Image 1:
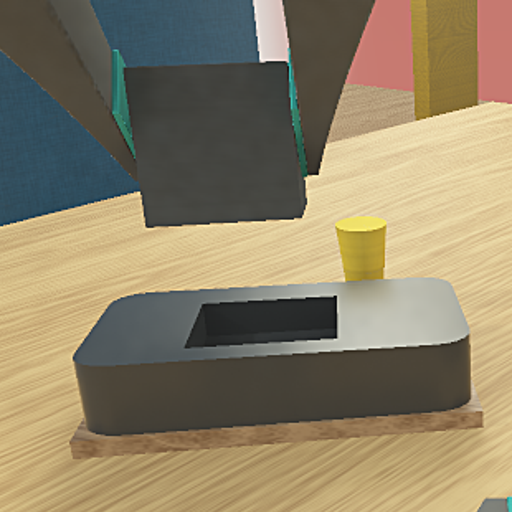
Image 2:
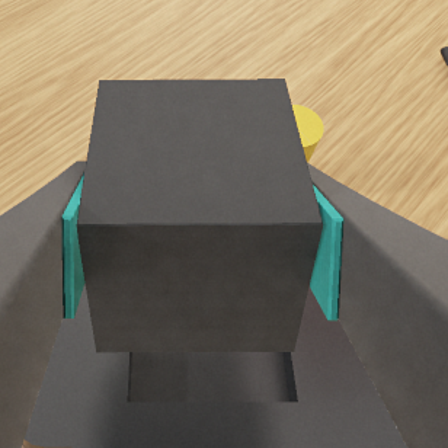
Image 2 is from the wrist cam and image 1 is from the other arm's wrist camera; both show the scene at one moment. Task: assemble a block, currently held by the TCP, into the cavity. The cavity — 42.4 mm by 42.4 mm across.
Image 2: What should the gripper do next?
Tilt the block's rear end 6° towards the camera, pivoting on its leading end. Shift the block 5 mm right and 4 mm away from the camera. Then guide it straight in.
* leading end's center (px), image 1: [232, 215]
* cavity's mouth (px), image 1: [266, 320]
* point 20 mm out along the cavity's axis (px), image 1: [259, 255]
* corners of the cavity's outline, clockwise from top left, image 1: [202, 303], [337, 295], [337, 338], [183, 348]
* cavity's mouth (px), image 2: [208, 319]
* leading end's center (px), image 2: [192, 269]
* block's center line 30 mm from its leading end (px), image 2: [194, 177]
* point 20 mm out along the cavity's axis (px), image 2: [212, 283]
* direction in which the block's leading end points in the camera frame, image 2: [0.01, 0.79, 0.62]
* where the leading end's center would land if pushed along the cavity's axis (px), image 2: [188, 333]
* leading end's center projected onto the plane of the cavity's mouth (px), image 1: [246, 325]
